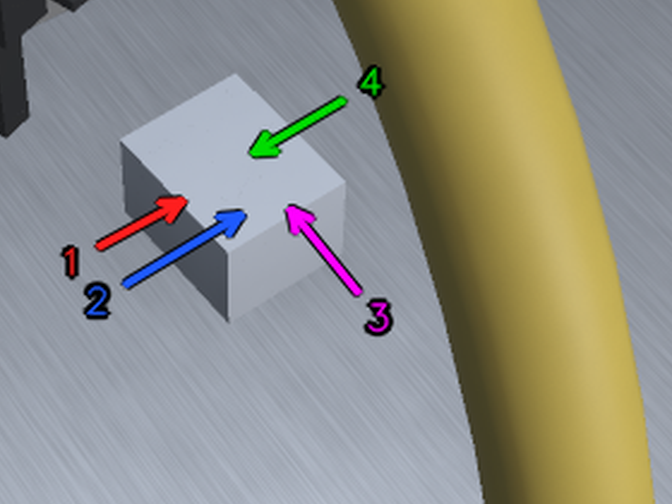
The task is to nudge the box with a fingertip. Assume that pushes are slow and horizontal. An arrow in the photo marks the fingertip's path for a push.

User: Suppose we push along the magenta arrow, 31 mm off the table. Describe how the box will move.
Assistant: It slides, and turns counterclockwise by about 15° (seen from above).
